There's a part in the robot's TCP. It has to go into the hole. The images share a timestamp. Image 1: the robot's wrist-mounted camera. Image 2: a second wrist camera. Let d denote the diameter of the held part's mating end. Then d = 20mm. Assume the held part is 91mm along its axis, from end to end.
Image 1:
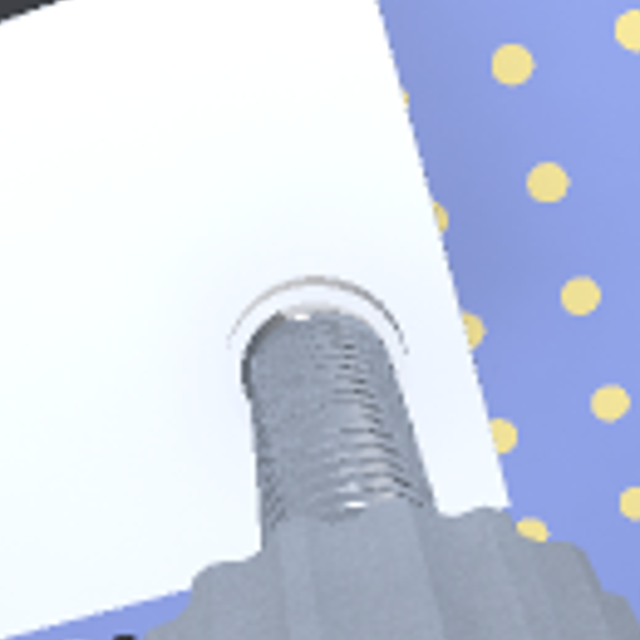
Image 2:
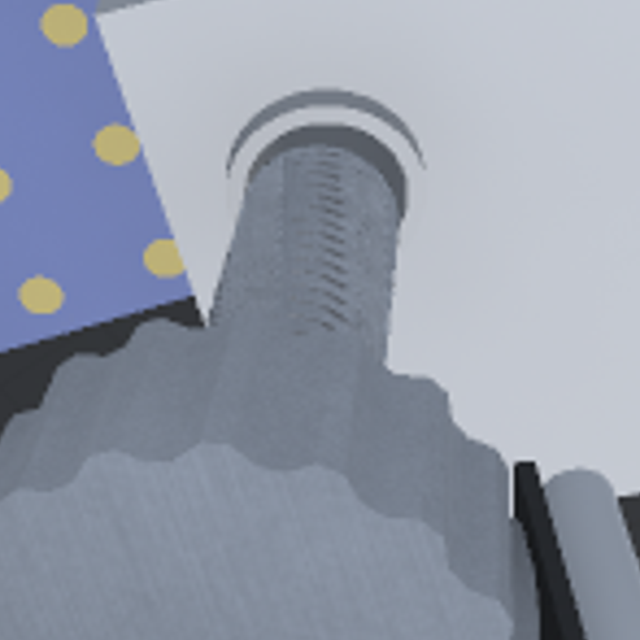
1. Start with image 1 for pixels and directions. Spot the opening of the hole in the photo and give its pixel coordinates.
(315, 373)

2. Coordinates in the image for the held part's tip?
(320, 375)

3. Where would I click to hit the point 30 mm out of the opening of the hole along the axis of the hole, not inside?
(308, 462)

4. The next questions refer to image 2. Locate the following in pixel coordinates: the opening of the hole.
(326, 195)

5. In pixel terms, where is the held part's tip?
(320, 215)

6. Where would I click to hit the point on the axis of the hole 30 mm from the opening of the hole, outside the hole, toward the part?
(333, 332)

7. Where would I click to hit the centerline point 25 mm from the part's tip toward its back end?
(302, 309)

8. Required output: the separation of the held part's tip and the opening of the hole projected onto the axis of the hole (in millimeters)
3

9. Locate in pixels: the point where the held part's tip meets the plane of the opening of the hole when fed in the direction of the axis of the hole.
(320, 201)

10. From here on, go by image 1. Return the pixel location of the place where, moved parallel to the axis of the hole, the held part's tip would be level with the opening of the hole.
(320, 367)

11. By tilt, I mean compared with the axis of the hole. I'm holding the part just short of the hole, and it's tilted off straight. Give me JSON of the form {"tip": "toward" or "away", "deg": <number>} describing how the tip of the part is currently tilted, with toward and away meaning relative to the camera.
{"tip": "toward", "deg": 5}

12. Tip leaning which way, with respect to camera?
Toward the camera.

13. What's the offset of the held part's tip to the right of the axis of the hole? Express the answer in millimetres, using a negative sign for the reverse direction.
1

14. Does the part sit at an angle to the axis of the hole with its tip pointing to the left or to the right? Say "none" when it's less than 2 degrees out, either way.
left

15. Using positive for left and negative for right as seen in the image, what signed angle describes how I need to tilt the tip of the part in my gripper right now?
-7°

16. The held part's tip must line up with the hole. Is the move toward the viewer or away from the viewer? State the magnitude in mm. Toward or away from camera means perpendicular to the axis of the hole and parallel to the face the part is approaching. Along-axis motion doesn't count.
1 mm away

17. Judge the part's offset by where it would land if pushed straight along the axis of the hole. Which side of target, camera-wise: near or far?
Near.

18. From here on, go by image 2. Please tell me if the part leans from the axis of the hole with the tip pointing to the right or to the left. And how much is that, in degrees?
6 degrees right

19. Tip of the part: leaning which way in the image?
Right
